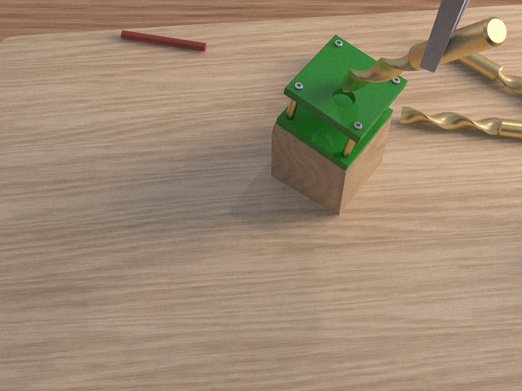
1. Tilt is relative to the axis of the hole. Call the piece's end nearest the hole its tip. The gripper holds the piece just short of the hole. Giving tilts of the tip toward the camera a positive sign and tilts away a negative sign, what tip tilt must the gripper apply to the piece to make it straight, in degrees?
+18°
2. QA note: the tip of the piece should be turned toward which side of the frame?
Right
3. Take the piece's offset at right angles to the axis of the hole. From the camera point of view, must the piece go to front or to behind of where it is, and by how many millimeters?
To front, 8.2 mm
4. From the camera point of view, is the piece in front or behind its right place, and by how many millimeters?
Behind, 8.2 mm
